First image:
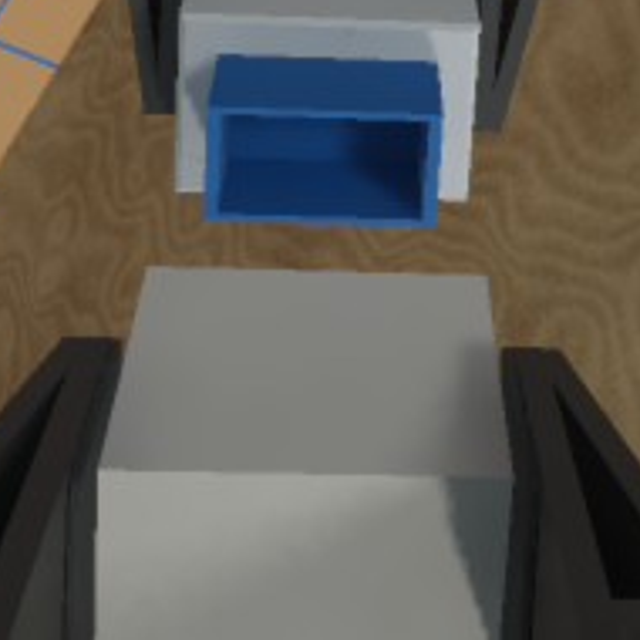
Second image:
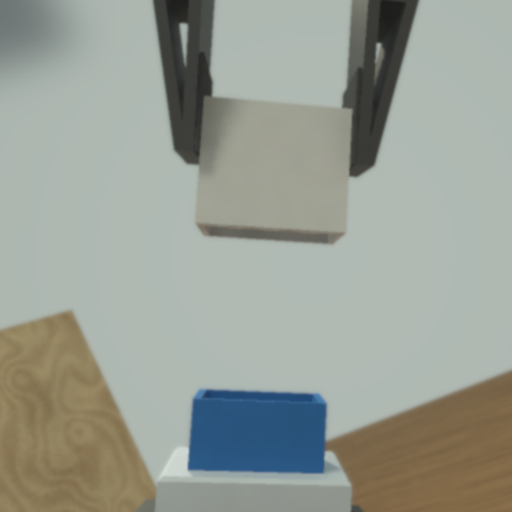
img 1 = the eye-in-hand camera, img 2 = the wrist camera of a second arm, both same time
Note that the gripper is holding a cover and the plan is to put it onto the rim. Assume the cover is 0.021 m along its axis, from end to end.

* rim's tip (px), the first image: (323, 167)
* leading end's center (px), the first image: (313, 356)
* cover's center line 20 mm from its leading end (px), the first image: (302, 562)
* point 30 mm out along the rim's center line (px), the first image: (312, 379)
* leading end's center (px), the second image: (270, 235)
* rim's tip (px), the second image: (260, 395)
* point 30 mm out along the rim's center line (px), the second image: (271, 220)
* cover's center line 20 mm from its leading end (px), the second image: (277, 124)
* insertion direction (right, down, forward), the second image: [-0.05, 0.99, -0.11]
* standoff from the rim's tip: 27.3 mm
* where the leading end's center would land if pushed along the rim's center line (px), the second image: (260, 395)
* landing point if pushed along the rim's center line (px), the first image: (323, 167)

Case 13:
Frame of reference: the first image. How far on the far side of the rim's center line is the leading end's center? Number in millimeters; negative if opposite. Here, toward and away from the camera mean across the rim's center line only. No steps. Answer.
0.0
